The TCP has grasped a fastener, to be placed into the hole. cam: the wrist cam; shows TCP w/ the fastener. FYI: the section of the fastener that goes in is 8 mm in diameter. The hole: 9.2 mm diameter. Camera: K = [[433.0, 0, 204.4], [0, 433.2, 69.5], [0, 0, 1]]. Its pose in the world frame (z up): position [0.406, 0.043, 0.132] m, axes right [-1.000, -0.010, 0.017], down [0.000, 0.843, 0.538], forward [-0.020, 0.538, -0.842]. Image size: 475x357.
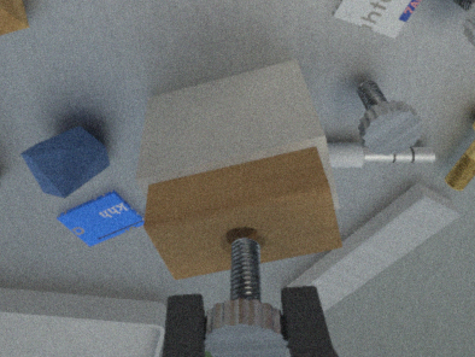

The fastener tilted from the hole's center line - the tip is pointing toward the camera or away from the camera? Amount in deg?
0.0 degrees
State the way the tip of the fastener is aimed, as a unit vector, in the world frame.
[-0.10, -0.01, -1.00]
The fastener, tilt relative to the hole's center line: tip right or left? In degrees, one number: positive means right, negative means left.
5.5
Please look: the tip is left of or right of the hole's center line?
right
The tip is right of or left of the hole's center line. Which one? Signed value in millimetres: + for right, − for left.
0.7
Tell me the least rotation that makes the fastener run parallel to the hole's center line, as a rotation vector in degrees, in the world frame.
[1, -5, 0]
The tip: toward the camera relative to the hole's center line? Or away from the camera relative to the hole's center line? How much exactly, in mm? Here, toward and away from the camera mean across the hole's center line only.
toward, 0.4 mm
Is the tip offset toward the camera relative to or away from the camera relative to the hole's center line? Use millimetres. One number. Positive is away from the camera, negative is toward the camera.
-0.4
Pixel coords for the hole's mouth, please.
(242, 241)
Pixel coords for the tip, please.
(245, 245)
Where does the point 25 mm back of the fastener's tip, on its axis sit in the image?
(245, 344)
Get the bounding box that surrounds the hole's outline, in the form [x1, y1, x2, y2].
[226, 231, 259, 252]
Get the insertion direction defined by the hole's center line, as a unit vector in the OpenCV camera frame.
[-0.02, -0.54, 0.84]
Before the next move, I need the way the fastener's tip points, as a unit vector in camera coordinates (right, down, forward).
[0.08, -0.55, 0.83]
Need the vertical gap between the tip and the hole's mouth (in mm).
1.6 mm
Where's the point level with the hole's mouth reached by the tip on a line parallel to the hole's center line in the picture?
(245, 240)
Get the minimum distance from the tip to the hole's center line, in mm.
0.8 mm
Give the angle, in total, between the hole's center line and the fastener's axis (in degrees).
5.5 degrees
